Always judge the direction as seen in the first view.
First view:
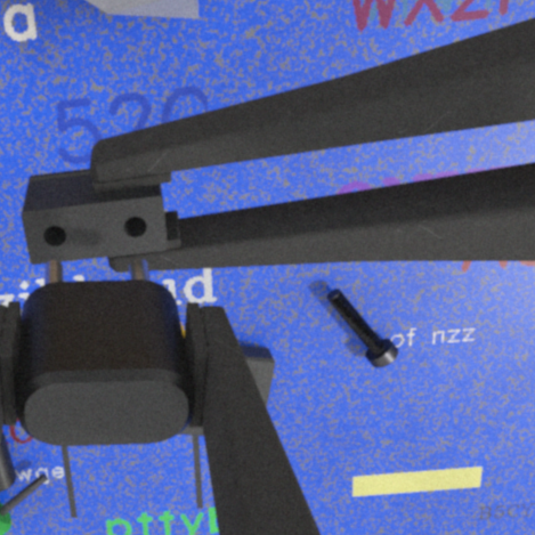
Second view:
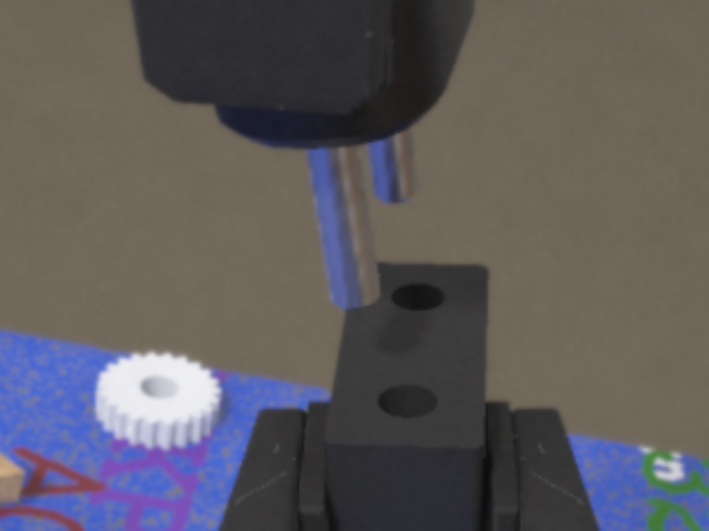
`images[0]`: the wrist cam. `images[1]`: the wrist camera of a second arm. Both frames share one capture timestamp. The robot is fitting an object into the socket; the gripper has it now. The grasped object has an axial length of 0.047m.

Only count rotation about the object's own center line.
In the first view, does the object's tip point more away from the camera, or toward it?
Away
